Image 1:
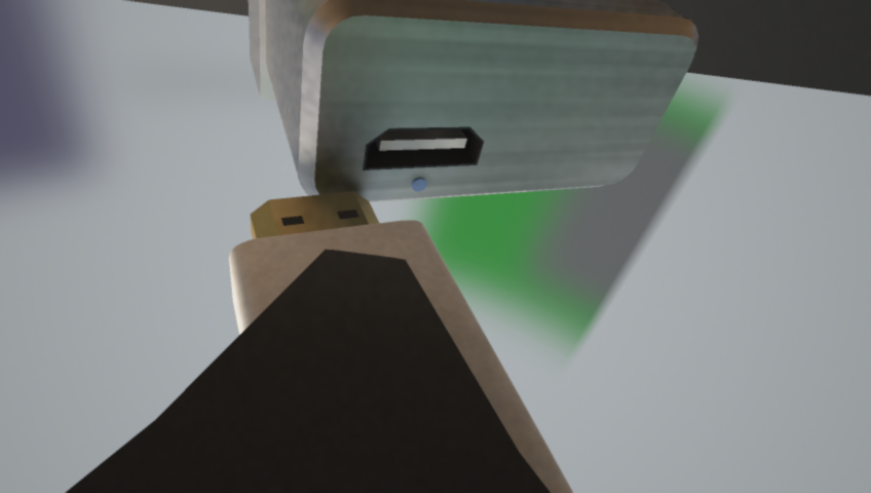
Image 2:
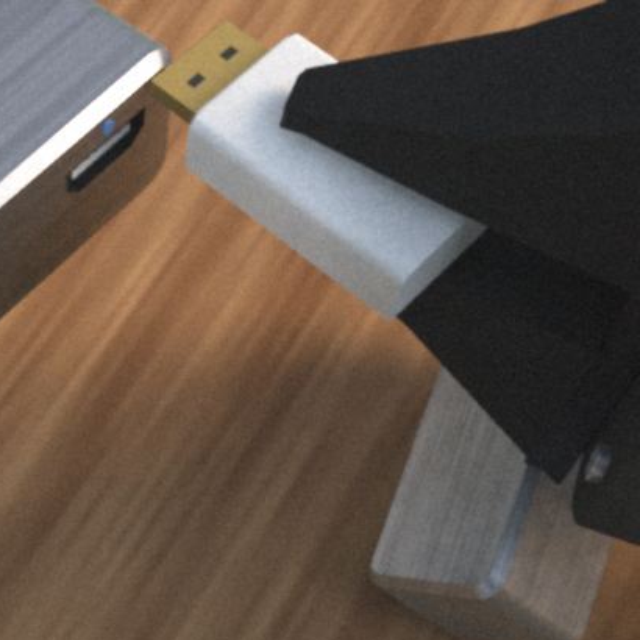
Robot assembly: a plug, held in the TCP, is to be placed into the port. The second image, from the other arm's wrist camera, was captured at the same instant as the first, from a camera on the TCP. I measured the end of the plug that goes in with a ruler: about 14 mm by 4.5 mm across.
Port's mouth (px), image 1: x=426, y=148
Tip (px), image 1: x=311, y=209
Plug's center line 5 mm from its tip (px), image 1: x=321, y=236
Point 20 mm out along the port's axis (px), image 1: x=493, y=265
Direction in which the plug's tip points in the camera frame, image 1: [-0.38, -0.67, 0.64]
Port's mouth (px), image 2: x=105, y=154
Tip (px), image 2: x=186, y=61
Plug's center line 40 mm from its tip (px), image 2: x=433, y=240
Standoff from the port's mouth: 1 mm
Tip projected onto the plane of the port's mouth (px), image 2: x=177, y=55
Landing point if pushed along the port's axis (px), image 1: x=309, y=201

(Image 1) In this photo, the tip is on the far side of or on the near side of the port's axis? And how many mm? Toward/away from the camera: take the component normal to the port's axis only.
Far side, 1 mm

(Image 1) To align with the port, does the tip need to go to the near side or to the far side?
Near side

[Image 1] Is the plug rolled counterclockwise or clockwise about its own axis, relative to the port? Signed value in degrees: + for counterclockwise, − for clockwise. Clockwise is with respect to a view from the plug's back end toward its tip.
+0.9
